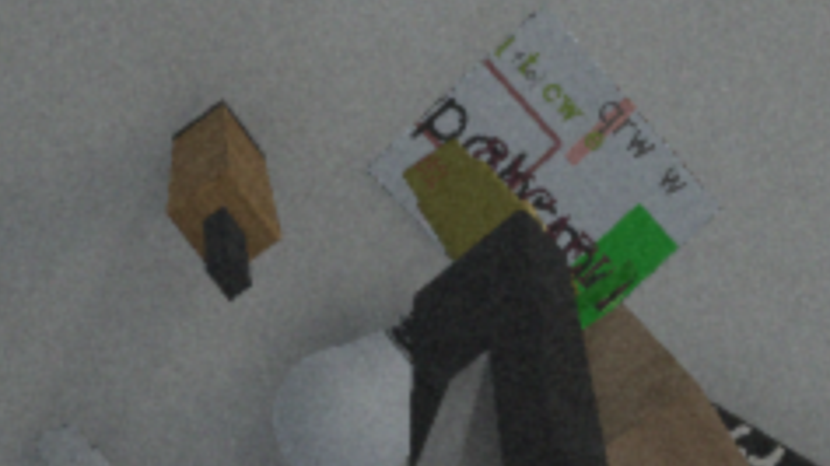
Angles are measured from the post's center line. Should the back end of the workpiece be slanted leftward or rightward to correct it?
It should be slanted leftward.

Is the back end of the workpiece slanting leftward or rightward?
It slants rightward.

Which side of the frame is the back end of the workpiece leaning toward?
Right

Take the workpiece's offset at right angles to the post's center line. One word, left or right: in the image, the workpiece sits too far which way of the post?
right

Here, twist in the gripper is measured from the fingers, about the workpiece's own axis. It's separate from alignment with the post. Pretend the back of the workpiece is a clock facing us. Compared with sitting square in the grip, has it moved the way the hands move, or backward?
It has moved the way the hands move, 10°.

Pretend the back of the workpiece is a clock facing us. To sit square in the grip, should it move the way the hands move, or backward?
It should move backward, 10°.

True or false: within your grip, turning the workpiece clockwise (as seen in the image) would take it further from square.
True

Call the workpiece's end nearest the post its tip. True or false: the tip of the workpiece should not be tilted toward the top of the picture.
True

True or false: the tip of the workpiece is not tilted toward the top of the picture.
False

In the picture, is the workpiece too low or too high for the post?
It's too high in the picture.

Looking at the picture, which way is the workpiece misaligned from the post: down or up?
Up

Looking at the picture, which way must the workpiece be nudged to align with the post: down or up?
Down
